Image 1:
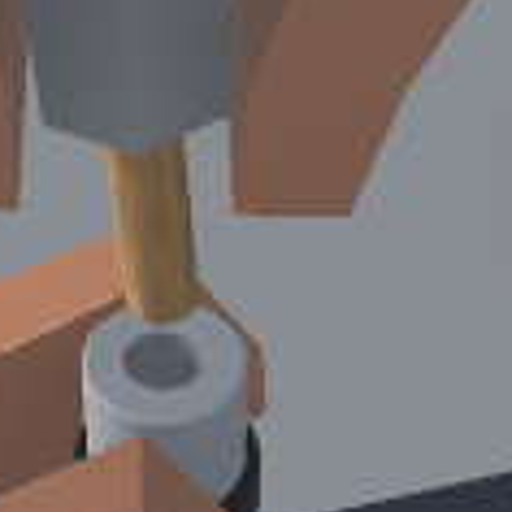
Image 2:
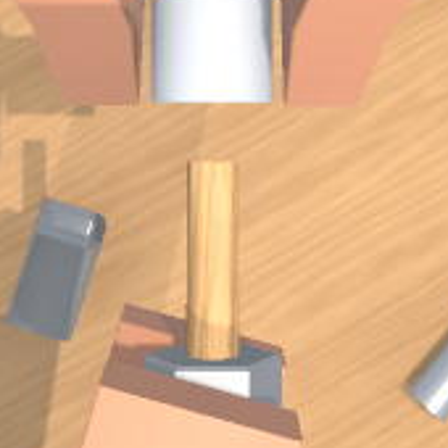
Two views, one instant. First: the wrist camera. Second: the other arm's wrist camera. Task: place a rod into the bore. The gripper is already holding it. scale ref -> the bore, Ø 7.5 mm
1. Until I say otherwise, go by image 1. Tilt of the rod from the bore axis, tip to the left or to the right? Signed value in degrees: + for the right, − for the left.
4
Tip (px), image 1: (162, 298)
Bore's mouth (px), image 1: (164, 357)
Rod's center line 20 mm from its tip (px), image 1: (143, 131)
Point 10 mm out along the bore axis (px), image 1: (162, 283)
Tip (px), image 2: (213, 162)
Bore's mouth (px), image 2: (211, 102)
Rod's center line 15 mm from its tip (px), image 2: (212, 279)
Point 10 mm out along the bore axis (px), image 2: (211, 178)
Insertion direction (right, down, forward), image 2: [0.01, -1.00, 0.03]
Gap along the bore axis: 8 mm
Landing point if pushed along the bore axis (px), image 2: (213, 102)
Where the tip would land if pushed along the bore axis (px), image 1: (164, 356)
